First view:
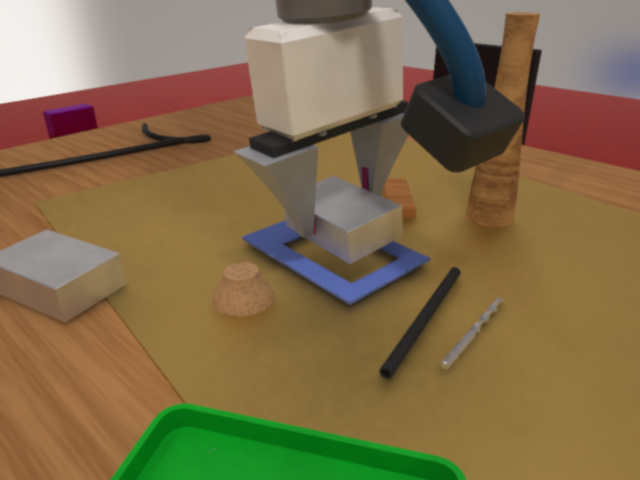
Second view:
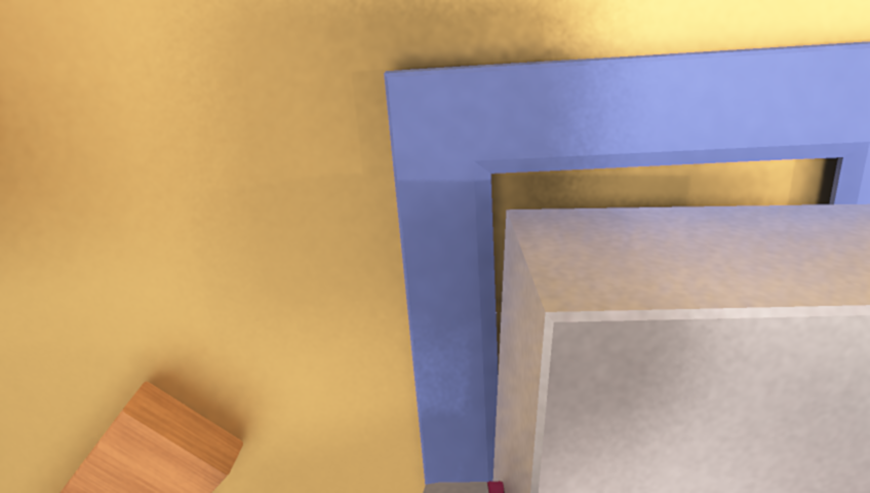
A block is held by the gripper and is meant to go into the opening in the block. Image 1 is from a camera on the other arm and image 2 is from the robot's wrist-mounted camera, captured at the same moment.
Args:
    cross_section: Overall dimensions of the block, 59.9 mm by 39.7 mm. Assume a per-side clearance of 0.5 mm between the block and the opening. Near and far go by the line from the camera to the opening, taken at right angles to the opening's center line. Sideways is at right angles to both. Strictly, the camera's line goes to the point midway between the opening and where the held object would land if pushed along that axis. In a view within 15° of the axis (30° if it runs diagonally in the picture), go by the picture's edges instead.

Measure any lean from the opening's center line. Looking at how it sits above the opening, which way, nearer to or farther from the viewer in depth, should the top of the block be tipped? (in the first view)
Away from the viewer
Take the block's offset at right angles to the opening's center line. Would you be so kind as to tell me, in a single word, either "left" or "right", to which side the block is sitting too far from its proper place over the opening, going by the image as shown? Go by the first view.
right
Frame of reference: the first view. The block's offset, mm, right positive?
1.4 mm
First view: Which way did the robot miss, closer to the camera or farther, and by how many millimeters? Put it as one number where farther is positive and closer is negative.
+0.6 mm
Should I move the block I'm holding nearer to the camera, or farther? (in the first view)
I should move it nearer.
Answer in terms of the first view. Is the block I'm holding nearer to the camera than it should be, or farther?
It's farther than it should be.
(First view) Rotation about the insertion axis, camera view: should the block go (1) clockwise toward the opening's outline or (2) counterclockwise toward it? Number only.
2
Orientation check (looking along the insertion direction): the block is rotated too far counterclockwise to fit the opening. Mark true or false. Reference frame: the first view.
False
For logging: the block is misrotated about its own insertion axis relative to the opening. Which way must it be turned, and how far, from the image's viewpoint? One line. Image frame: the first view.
counterclockwise 4 degrees
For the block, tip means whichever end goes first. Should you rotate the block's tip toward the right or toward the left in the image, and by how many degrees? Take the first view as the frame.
Toward the left, 5°
